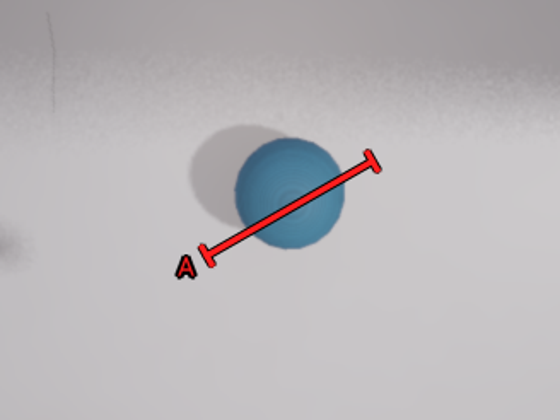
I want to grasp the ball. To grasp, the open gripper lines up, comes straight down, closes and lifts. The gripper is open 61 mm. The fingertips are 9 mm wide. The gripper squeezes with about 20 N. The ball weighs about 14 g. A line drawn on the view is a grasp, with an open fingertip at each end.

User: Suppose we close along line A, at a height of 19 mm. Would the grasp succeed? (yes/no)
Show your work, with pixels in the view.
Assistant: Open fingertips: (206, 255) and (372, 161)
Way in: clear.
The fingers overlap it by 16 mm from their tips.
Width at the pads: 35 mm
Once gripped, the pads press on it about 10° from head-on.
Weight: about 14 g
Center of mass: (289, 194), 4 mm horizontally from the middle of where it's gripped
The pads can hold that.
Answer: yes
